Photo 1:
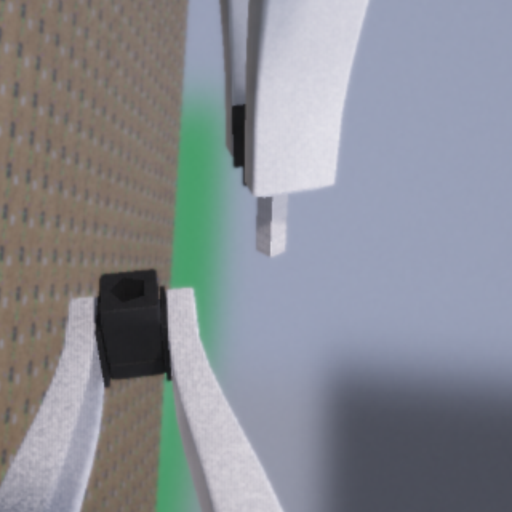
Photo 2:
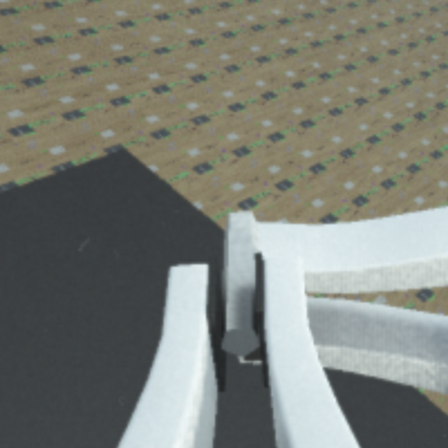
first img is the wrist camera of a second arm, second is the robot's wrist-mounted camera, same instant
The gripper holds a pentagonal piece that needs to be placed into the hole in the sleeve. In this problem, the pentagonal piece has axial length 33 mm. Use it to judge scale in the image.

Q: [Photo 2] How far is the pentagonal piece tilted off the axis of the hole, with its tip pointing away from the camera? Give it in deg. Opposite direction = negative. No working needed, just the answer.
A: 0

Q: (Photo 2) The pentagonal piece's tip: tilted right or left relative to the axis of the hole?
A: Right

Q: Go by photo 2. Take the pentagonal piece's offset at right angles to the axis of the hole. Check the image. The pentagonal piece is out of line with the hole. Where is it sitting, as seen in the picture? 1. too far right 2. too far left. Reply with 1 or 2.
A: 2

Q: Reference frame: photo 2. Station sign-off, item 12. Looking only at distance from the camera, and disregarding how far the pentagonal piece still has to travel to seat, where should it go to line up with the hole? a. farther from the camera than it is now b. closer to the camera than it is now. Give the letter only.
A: a

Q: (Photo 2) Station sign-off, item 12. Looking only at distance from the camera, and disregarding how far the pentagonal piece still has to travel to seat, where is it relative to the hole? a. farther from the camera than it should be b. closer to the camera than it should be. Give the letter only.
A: b
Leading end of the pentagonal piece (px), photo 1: [270, 247]
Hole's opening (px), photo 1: [128, 289]
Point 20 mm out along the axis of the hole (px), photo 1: [118, 218]
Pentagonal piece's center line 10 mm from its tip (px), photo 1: [271, 213]
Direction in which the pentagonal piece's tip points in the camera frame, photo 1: [0.01, 0.82, 0.57]
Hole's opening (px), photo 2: [271, 340]
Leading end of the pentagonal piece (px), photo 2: [241, 223]
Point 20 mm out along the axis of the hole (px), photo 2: [277, 411]
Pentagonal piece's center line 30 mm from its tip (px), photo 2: [240, 330]
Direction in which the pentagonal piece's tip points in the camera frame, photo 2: [-0.11, -0.51, 0.85]
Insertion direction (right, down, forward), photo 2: [-0.14, -0.51, 0.85]
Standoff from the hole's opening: 0.0017 m
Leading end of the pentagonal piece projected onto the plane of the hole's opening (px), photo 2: [241, 218]
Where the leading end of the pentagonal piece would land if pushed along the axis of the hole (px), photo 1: [269, 253]
